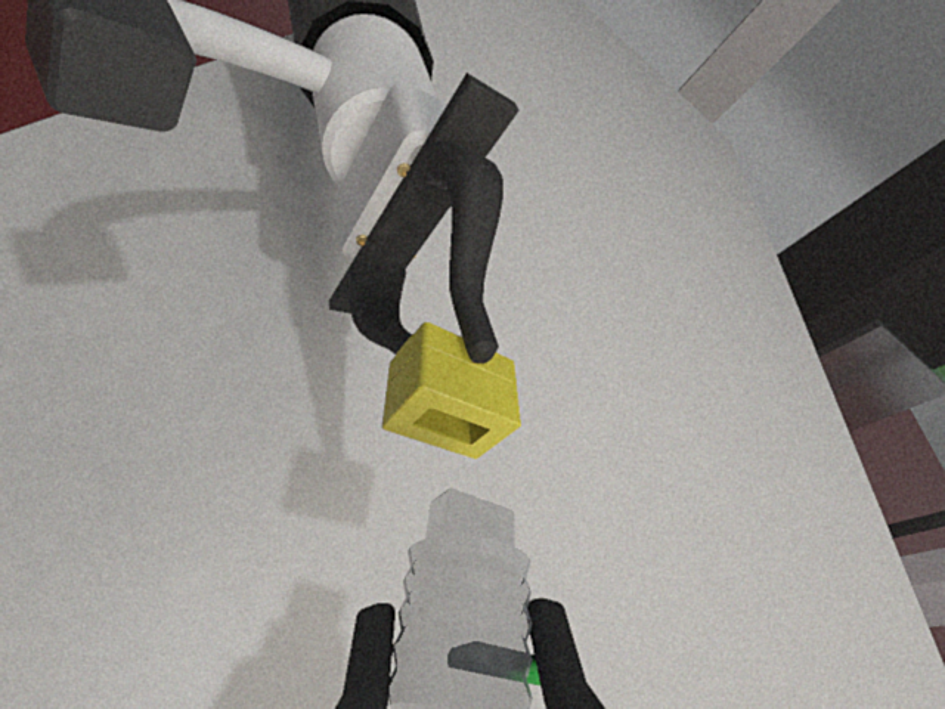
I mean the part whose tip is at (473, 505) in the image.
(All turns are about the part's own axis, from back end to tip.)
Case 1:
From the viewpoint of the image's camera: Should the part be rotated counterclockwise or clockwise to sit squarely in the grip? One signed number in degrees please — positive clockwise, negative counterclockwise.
-28.6
